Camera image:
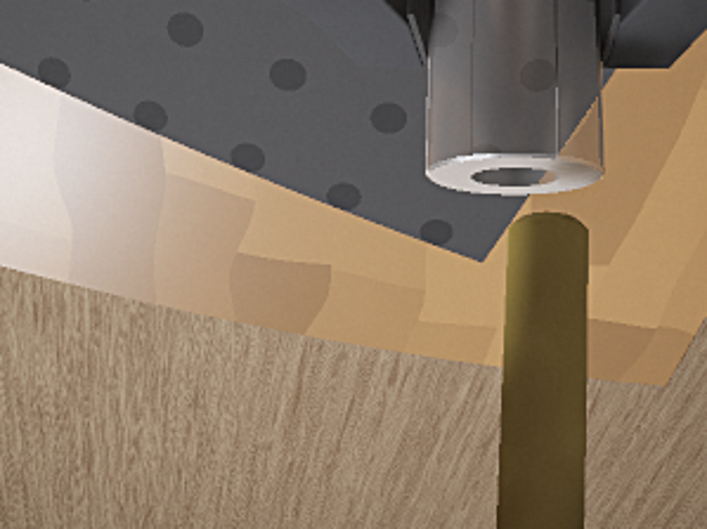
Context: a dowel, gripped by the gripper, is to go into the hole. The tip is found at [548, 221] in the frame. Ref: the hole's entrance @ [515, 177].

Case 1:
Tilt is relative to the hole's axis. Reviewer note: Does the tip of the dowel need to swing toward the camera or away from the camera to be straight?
The tip needs to swing 9° toward the camera.
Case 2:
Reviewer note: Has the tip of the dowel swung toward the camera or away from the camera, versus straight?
The tip has swung 9° away from the camera.
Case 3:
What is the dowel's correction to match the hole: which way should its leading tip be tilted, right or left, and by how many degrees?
Left, 2 degrees
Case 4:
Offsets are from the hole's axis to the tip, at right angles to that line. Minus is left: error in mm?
4 mm
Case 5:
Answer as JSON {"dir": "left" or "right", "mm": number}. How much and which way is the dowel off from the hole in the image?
{"dir": "right", "mm": 4}
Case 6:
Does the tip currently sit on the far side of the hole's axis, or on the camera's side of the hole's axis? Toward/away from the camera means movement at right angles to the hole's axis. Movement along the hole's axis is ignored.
camera's side
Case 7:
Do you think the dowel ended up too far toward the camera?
Yes
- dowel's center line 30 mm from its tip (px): [541, 472]
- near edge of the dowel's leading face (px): [549, 211]
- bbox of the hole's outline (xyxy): [470, 167, 559, 186]
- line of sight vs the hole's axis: 78 deg
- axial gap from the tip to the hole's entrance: 6 mm
